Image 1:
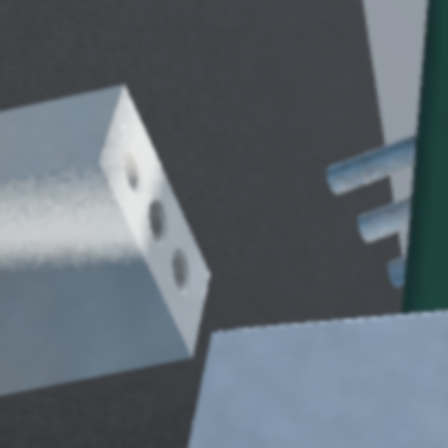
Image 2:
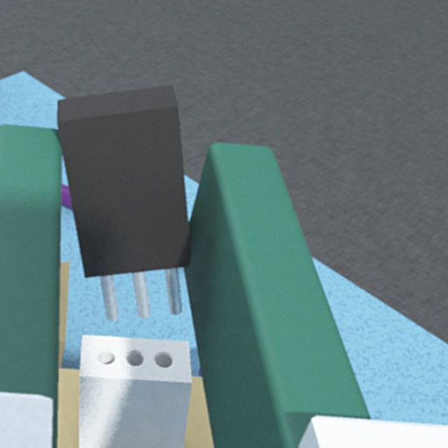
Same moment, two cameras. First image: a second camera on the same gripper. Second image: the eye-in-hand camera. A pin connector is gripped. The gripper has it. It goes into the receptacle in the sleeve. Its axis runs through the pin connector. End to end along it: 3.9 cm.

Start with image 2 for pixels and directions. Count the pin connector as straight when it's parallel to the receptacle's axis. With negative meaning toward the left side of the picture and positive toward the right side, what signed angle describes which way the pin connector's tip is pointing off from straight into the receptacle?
+9°
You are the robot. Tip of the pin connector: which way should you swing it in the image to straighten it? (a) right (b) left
b
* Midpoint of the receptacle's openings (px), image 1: (158, 222)
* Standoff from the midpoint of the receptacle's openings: 16.2 mm
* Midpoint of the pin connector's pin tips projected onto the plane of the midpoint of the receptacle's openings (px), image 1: (150, 272)
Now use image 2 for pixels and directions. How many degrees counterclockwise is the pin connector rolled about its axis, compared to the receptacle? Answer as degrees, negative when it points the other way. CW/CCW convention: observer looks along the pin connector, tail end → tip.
4
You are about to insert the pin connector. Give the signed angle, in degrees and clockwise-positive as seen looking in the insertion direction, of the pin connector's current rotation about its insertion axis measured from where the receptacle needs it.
-4°
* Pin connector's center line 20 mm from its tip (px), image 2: (130, 213)
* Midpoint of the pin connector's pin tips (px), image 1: (363, 229)
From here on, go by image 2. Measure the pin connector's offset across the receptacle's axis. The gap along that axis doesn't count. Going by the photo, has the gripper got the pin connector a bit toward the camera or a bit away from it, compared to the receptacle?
A bit toward the camera, 4.7 mm.
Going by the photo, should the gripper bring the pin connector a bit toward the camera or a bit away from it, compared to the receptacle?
A bit away from the camera, 4.7 mm.
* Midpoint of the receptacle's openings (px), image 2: (135, 358)
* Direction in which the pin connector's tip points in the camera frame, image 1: [-0.92, 0.36, 0.15]
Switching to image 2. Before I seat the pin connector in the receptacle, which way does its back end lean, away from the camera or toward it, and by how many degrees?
Away from the camera, by 2 degrees.
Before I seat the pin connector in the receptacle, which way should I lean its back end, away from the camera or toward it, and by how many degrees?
Toward the camera, by 2 degrees.
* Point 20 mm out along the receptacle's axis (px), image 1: (414, 168)
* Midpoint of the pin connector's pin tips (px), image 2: (144, 313)
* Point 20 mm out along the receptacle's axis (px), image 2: (140, 274)
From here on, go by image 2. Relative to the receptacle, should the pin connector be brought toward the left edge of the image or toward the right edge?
It should be brought toward the left edge.
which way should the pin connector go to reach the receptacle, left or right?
left
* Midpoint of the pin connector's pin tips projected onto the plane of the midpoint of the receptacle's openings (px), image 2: (139, 380)
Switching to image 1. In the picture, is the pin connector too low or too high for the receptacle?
It's too low in the picture.
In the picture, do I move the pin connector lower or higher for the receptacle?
Move it higher in the picture.
